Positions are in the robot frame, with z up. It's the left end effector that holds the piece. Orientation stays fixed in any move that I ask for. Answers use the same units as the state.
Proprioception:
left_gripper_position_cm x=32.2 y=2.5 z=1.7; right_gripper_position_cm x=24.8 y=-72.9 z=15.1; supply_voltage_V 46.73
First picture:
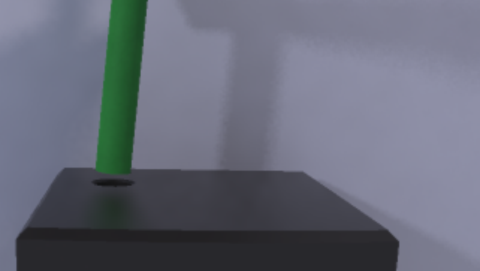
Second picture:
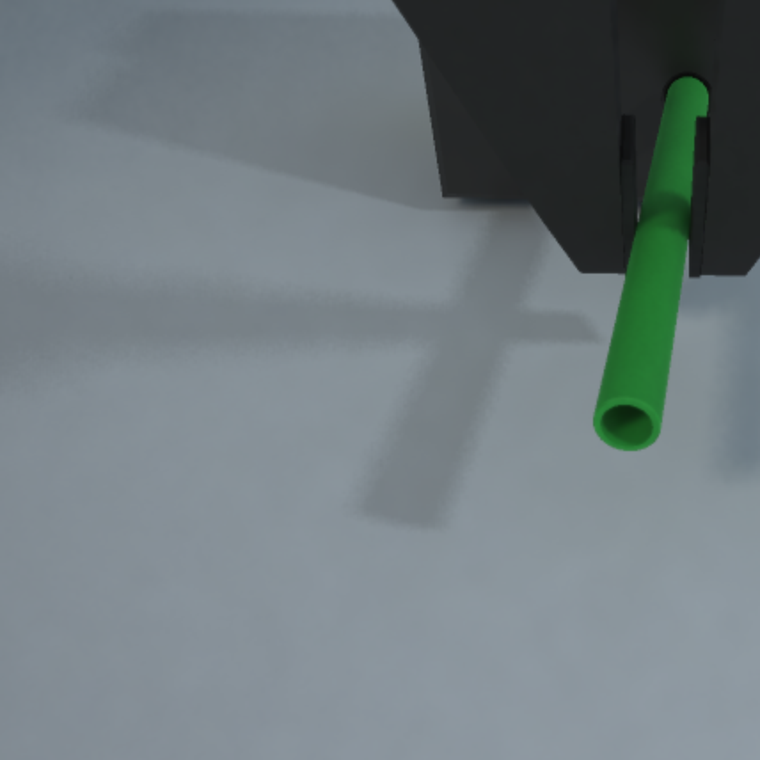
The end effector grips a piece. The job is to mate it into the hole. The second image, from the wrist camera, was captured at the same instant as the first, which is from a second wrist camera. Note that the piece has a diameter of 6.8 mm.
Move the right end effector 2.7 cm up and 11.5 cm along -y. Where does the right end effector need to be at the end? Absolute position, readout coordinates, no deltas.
x=24.8 y=-84.4 z=17.8
